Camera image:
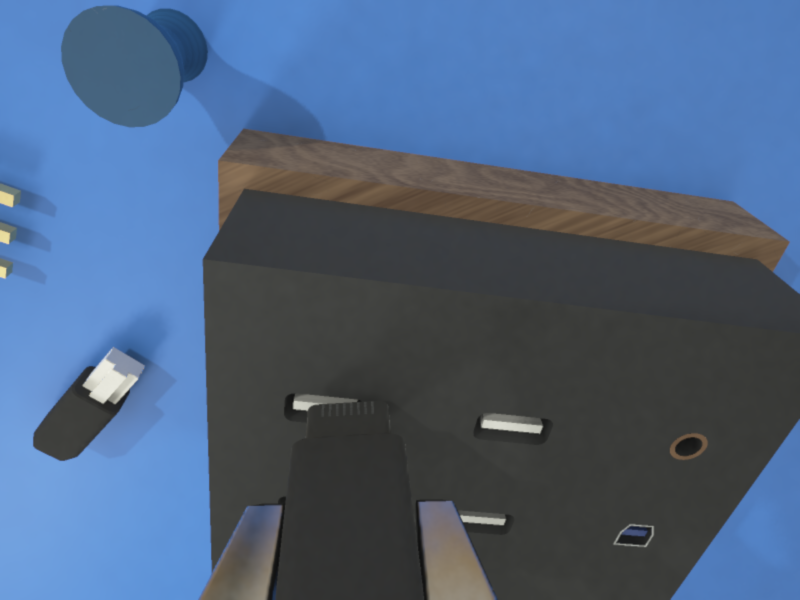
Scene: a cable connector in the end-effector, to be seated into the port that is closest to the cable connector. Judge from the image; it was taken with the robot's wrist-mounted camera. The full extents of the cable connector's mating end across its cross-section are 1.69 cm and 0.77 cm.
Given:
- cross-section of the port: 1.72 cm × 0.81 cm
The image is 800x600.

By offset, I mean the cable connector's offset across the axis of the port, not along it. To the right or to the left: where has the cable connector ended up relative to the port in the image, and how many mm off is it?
To the right, 5.2 mm
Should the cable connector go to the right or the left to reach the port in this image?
The left
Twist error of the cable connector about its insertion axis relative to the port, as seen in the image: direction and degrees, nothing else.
counterclockwise 9°
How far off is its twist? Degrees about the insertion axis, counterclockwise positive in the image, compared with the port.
+9
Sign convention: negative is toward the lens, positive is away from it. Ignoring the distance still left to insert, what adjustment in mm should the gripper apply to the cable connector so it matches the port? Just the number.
1.0
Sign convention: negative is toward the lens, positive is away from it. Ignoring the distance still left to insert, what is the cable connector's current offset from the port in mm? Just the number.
-1.0
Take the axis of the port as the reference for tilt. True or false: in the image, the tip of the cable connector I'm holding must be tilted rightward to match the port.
True
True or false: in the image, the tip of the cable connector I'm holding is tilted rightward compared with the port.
False
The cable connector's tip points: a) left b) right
a
